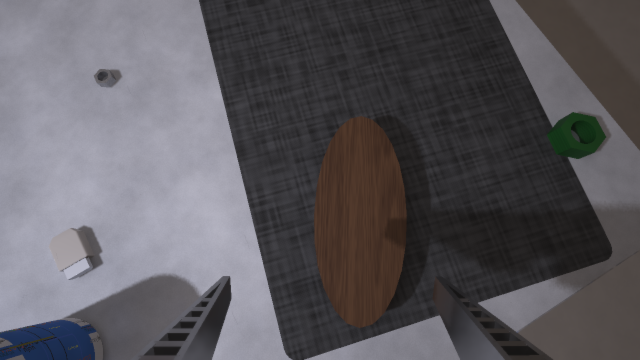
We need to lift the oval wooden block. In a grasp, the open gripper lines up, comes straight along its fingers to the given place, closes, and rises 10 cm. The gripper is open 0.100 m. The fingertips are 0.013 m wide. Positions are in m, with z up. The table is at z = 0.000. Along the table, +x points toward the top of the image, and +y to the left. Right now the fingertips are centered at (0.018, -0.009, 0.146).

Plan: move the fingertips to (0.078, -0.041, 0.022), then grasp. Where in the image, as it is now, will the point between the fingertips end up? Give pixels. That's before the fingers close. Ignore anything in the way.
(359, 207)

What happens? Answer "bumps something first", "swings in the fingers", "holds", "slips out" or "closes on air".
holds
